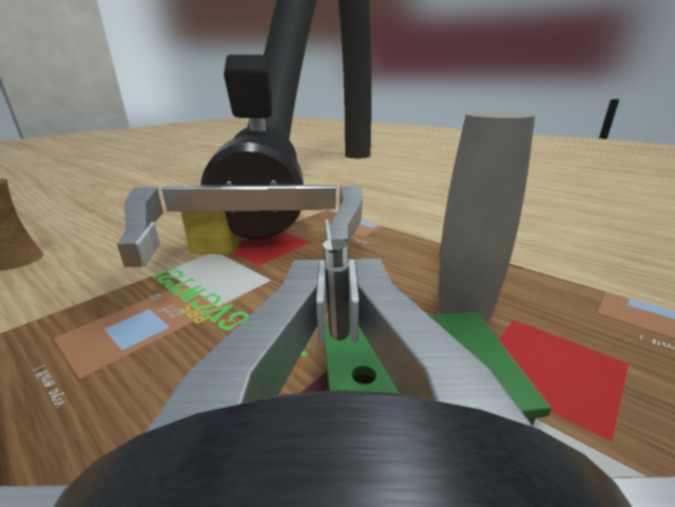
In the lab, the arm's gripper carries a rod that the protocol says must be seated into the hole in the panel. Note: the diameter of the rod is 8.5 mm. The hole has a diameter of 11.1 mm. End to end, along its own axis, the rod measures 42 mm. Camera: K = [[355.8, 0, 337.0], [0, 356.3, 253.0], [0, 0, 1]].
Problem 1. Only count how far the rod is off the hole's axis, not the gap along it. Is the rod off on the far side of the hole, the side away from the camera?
No
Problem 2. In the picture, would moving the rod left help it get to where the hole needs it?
No
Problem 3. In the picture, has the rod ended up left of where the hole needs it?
Yes
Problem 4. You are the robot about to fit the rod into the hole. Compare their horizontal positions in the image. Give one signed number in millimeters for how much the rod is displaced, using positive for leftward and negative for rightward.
+10 mm
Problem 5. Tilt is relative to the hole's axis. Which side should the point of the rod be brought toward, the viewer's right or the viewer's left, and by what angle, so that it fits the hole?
The viewer's left, 2°
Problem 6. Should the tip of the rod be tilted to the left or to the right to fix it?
The tip should be tilted to the left.
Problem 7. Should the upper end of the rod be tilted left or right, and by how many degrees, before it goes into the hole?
Right, 2 degrees
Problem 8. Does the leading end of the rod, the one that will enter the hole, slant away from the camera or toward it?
away
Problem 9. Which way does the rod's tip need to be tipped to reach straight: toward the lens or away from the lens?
Toward the lens, by 2°.
